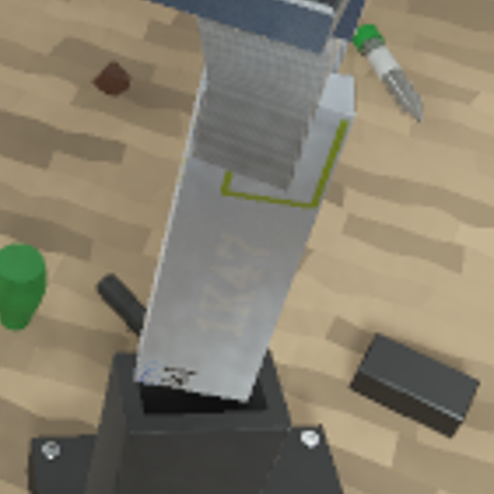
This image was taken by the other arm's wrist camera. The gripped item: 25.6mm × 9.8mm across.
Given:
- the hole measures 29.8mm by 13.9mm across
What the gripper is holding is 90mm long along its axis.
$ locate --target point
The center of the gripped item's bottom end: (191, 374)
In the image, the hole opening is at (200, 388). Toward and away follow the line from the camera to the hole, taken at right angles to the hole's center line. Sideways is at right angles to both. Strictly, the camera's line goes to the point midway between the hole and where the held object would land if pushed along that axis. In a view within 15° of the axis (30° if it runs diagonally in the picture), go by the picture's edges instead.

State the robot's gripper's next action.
Turn the gripped item 15° anticlockwise, as seen from its back end. Shift the gripped item 2.9 mm to the right and 5.0 mm further from the camera. Then guide it straight in.
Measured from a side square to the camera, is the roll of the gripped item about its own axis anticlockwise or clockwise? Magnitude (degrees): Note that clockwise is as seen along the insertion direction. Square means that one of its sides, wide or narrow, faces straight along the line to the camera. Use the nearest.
anticlockwise, 9°
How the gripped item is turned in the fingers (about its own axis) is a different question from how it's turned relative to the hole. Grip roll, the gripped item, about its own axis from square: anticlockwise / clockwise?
anticlockwise
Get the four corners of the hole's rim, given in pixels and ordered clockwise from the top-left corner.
(134, 366), (255, 361), (268, 410), (144, 415)
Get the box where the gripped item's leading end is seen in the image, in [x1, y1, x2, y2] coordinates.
[134, 347, 248, 402]
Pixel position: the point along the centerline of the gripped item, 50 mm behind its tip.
(234, 233)
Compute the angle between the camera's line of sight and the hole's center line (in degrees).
35°
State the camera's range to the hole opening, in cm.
29.0 cm
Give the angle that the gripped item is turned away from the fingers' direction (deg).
0°
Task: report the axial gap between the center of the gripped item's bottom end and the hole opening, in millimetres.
11.3 mm
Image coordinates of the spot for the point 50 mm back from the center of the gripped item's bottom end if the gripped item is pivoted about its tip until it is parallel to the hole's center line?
(234, 233)
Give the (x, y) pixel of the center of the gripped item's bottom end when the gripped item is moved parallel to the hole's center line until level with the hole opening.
(183, 400)
